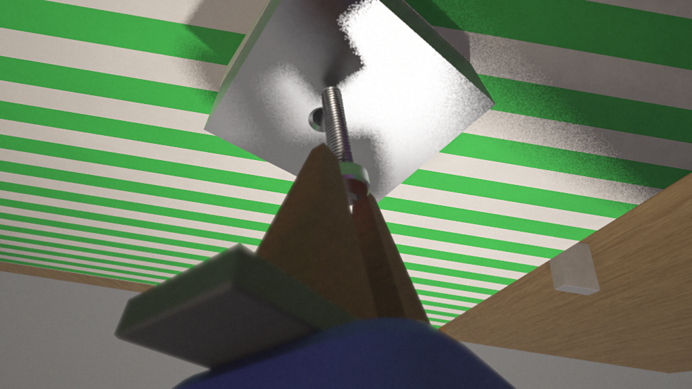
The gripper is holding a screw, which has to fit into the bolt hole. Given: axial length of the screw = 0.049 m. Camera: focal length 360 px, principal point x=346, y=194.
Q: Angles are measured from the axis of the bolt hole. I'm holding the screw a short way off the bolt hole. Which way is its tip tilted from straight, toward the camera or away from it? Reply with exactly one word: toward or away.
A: toward

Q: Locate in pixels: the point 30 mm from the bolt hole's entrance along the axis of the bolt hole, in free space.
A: x=323, y=167

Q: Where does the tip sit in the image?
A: x=331, y=94

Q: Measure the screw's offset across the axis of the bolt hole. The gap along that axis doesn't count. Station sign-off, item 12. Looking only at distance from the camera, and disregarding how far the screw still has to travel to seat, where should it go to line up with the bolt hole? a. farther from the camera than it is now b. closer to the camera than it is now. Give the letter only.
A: a

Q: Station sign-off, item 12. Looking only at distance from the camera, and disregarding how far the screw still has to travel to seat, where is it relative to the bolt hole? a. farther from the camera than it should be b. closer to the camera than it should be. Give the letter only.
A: b

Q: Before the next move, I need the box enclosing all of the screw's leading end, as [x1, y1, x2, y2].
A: [321, 85, 341, 102]

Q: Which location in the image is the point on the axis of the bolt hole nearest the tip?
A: x=323, y=127

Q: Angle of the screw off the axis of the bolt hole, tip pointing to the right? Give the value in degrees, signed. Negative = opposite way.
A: -4

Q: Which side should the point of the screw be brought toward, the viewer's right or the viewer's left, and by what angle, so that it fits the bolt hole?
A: The viewer's right, 4°

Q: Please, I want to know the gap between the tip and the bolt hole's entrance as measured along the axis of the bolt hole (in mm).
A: 5

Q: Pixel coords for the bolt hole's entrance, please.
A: x=323, y=120

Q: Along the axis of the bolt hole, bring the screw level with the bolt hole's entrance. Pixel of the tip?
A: x=331, y=87
